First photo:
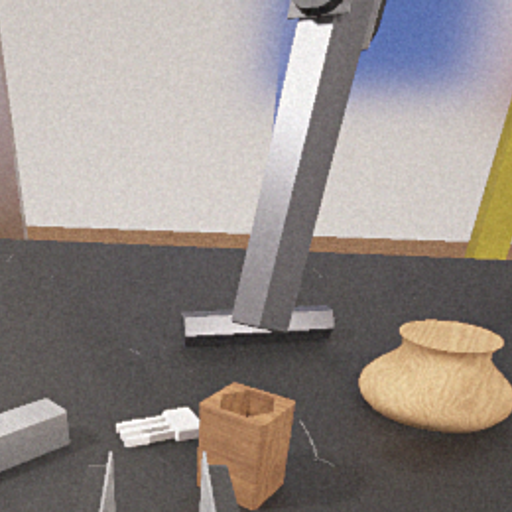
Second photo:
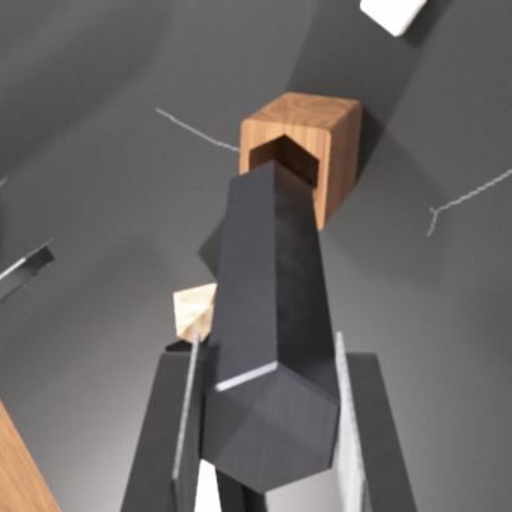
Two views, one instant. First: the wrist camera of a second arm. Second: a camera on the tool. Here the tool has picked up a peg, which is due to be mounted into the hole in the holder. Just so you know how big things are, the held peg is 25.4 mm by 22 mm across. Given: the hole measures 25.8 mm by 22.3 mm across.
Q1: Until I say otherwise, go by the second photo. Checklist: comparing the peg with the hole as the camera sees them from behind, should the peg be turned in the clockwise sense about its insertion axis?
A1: No
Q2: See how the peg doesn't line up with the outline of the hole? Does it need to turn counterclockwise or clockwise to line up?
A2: counterclockwise
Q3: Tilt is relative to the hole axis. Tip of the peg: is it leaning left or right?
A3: Left.
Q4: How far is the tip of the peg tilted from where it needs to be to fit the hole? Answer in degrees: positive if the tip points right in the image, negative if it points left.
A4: -18°
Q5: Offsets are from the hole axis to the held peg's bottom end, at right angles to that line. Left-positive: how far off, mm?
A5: -6 mm
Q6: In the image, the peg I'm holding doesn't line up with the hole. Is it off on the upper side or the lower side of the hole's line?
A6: upper
